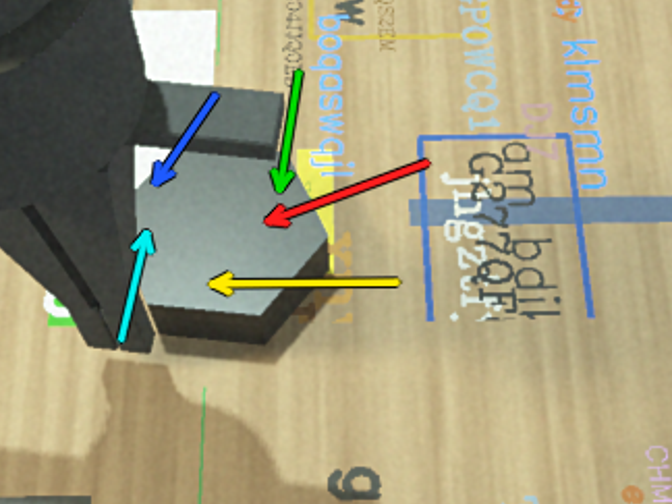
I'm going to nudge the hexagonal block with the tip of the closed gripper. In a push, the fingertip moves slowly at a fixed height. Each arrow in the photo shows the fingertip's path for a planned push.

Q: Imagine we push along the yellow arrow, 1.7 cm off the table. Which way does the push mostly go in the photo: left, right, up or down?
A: left

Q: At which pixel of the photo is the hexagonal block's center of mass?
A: [222, 243]

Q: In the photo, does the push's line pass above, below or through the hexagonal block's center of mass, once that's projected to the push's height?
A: Below it

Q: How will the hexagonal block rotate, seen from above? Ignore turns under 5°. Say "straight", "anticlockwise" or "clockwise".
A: clockwise
